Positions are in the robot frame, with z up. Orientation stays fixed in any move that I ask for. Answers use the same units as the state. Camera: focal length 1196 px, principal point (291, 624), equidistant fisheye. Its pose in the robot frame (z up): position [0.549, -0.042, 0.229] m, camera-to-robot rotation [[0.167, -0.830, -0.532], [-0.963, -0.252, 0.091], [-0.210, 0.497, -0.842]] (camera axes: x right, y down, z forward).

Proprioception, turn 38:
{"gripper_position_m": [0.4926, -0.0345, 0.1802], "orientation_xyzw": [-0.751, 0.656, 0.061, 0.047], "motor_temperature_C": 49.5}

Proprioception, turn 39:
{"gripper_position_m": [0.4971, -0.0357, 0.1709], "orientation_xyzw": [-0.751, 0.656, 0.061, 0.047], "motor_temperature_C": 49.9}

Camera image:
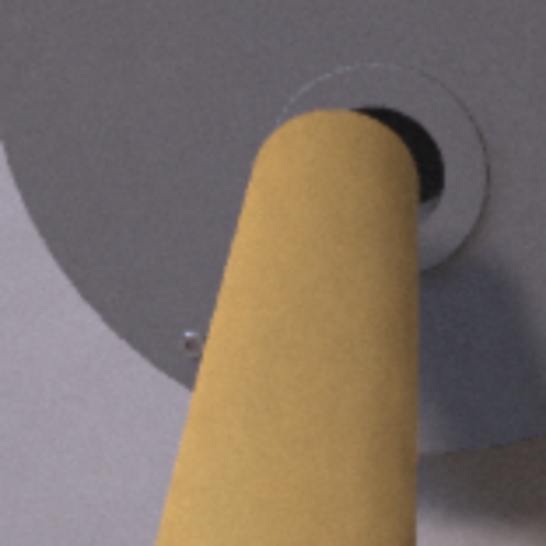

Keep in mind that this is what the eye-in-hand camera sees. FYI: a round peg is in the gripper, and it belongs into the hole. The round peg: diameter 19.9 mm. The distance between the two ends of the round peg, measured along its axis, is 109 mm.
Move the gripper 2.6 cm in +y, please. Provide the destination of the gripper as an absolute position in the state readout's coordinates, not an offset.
[0.4971, -0.0097, 0.1709]
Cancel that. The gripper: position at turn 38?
[0.4926, -0.0345, 0.1802]
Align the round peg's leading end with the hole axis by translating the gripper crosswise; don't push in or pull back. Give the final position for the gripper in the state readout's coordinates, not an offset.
[0.4937, -0.0366, 0.1709]
